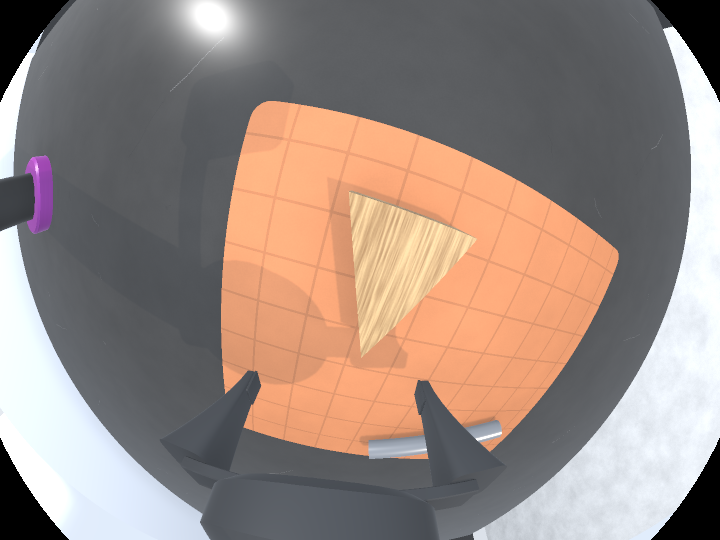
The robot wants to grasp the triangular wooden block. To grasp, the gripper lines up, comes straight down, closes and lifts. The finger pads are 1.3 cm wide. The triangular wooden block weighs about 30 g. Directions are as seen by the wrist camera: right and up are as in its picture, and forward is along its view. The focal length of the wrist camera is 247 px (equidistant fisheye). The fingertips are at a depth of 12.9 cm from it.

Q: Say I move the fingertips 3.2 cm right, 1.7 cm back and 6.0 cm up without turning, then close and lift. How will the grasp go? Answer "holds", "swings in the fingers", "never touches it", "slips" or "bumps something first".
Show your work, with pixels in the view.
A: Open fingertips: (300, 278) and (489, 285)
Their height above the table: 1.6 cm
Way in: clear.
The fingers overlap it by 0.9 cm from their tips.
Width at the pads: 3.6 cm
Once gripped, the pads press on it about 20° from head-on.
Weight: about 30 g
Center of mass: (393, 261), 0.9 cm horizontally from the middle of where it's gripped
The pads can hold that.
Answer: holds
